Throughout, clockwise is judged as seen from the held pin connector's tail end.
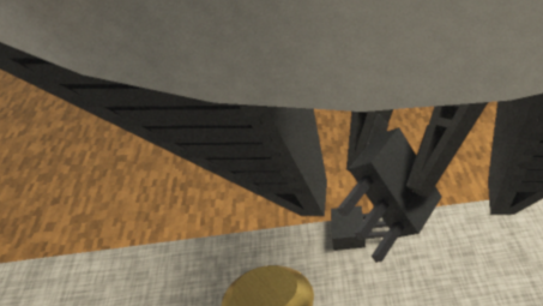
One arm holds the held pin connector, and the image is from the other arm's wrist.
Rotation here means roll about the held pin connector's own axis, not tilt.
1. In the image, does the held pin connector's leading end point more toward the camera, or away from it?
toward
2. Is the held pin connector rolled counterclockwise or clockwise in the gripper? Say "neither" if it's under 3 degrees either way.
clockwise
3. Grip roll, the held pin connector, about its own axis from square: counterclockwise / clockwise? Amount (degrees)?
clockwise, 30 degrees
